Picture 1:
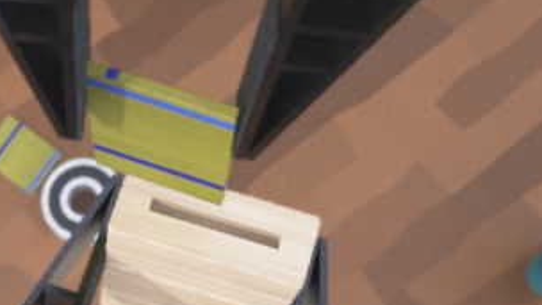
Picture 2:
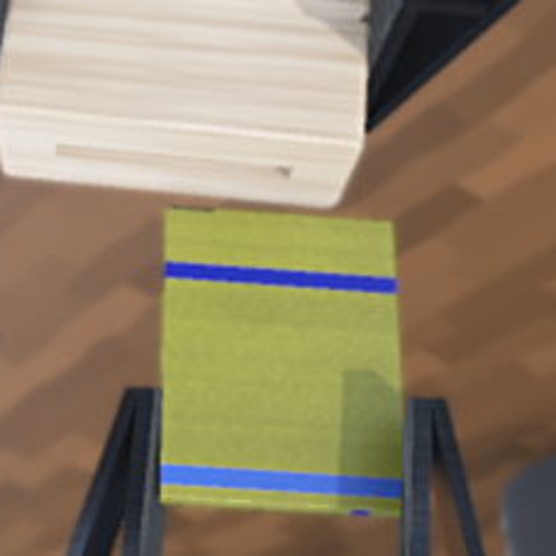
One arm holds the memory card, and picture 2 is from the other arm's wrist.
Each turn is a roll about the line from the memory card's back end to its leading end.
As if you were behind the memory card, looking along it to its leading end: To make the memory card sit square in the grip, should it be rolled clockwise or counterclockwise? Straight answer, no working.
counterclockwise
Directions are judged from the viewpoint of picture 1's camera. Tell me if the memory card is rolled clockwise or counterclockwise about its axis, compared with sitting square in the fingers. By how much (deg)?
14.2° clockwise
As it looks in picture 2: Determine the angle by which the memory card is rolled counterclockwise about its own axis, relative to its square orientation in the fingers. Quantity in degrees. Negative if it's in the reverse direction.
-14.2
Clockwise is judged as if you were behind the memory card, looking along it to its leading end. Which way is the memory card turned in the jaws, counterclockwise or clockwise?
clockwise
